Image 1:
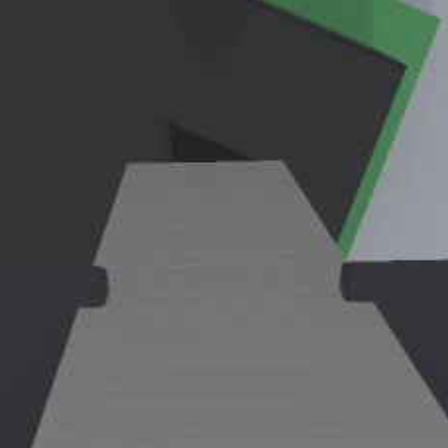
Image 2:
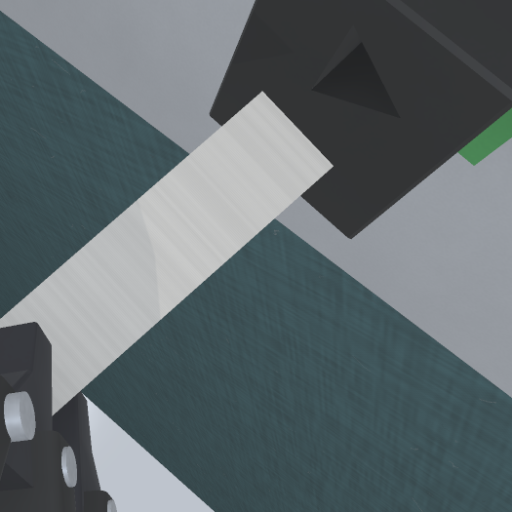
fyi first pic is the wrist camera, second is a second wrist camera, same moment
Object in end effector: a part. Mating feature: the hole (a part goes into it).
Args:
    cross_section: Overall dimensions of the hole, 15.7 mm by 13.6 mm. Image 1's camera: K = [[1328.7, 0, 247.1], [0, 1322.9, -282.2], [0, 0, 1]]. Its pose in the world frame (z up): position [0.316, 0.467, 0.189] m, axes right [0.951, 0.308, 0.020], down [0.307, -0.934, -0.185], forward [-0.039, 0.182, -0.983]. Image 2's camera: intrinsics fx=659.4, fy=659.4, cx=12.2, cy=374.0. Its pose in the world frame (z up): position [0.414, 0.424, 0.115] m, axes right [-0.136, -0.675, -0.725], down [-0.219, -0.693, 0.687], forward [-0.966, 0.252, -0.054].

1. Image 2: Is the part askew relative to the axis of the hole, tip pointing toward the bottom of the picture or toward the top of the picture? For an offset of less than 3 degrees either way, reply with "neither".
neither
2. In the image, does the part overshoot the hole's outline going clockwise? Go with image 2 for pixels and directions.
No.
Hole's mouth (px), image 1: (206, 187)
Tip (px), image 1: (205, 209)
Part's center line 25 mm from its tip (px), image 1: (211, 259)
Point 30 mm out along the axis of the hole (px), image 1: (202, 246)
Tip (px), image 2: (285, 141)
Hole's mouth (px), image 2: (353, 79)
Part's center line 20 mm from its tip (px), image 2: (186, 228)
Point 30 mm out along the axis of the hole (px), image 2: (211, 214)
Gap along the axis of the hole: 14 mm
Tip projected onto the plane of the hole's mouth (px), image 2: (352, 78)
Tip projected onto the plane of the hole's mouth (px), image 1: (207, 184)
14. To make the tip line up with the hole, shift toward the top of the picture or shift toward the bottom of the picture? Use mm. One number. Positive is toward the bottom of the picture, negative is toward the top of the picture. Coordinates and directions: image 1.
0
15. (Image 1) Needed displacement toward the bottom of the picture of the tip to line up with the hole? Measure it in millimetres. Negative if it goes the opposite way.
0
